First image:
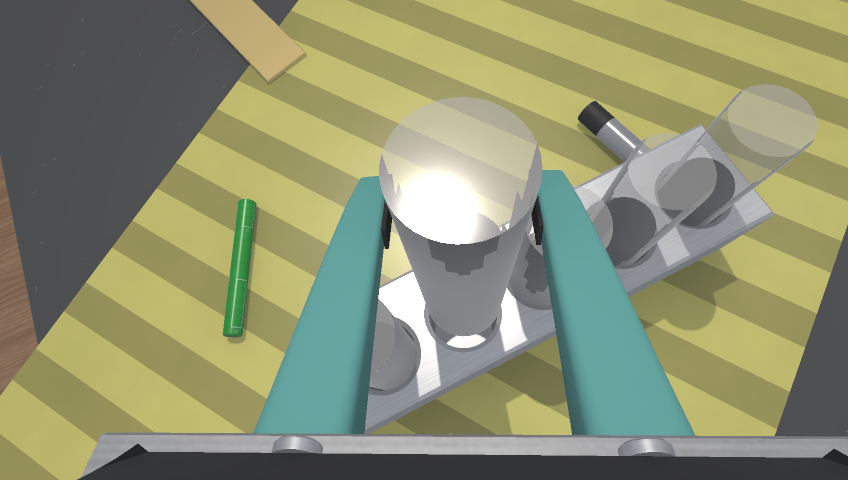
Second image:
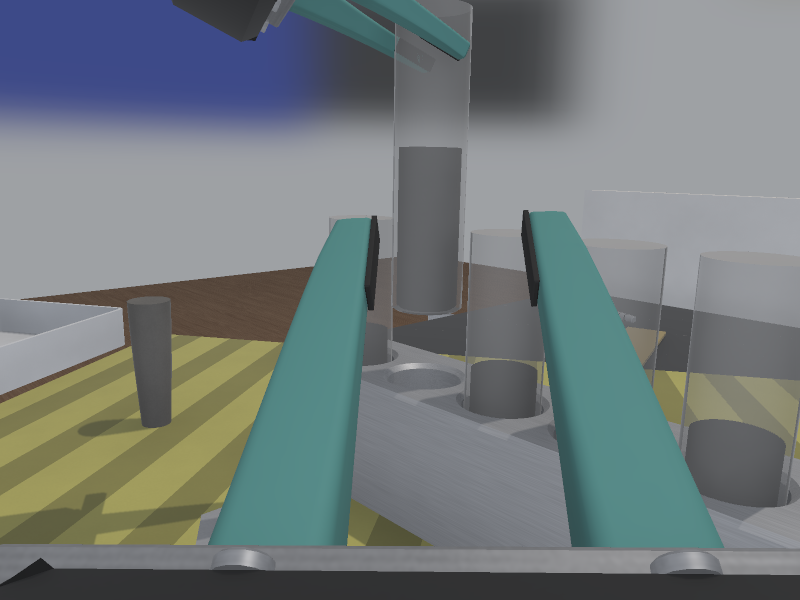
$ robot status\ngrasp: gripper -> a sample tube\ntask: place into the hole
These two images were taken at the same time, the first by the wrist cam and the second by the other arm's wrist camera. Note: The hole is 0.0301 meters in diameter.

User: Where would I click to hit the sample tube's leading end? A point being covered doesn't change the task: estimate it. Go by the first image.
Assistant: x=463, y=299
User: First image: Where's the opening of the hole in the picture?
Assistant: x=462, y=312
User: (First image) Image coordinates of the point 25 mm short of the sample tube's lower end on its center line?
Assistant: x=463, y=284
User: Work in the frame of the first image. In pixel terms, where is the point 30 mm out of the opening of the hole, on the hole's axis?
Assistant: x=462, y=298
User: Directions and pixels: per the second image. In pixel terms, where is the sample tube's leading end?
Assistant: x=426, y=308
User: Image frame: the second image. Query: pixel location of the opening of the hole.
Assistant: x=424, y=375
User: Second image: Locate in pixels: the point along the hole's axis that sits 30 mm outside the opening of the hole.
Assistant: x=426, y=303
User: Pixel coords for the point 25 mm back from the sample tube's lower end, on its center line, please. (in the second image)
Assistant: x=427, y=246
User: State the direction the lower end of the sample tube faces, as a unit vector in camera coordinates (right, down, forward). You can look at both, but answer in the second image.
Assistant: [-0.02, 0.98, 0.20]
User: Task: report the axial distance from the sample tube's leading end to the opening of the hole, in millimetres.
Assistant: 28.3
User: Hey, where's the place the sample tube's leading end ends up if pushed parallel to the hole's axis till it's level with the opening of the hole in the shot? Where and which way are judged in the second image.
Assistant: x=424, y=375
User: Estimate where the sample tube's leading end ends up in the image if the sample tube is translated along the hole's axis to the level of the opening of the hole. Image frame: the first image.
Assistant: x=463, y=312
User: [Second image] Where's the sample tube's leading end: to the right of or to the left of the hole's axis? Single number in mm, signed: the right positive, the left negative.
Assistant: 0.1
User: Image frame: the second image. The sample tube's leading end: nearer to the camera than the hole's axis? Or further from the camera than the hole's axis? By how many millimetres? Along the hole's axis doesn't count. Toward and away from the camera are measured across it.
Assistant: 0.4 mm nearer
